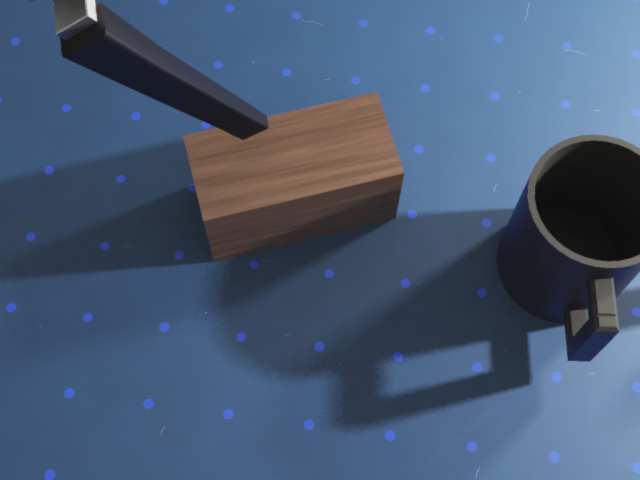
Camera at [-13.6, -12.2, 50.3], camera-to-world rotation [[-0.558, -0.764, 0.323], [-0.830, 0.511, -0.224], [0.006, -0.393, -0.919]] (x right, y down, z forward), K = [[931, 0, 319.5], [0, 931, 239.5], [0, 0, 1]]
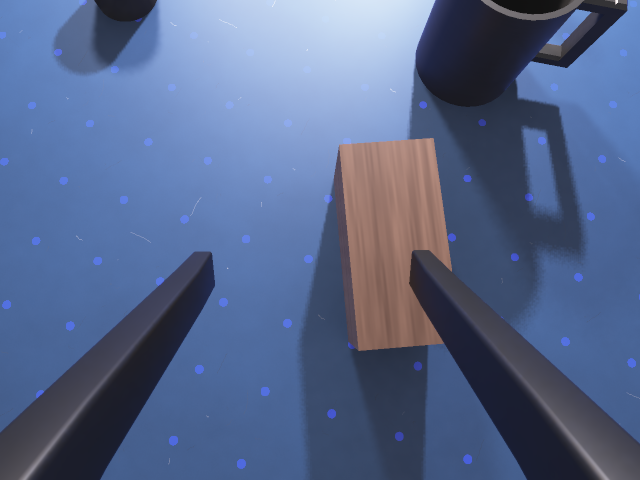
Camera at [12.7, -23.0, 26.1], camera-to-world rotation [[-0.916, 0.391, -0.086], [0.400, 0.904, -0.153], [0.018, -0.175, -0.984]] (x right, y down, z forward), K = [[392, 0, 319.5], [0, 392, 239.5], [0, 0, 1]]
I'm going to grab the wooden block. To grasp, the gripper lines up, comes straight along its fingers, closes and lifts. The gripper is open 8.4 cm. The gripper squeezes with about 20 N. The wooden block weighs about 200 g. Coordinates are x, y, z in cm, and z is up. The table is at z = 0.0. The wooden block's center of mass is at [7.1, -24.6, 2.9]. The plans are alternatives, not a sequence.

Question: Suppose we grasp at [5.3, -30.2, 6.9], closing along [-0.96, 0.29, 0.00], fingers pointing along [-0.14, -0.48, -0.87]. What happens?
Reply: The fingers miss it, and close on air.

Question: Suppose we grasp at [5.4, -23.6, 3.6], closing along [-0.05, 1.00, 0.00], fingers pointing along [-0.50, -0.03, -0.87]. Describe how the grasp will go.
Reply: A finger hits the wooden block on the way in.

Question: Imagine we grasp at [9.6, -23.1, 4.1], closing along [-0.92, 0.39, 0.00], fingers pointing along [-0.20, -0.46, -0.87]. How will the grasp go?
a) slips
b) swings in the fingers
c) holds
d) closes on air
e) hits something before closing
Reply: e

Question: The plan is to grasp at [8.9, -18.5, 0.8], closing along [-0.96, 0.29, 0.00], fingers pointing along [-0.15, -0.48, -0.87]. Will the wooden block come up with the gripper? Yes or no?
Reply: No

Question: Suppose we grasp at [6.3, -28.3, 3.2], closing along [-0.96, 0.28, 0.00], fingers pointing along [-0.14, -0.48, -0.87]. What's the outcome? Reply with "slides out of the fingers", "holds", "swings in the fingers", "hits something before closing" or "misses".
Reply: holds
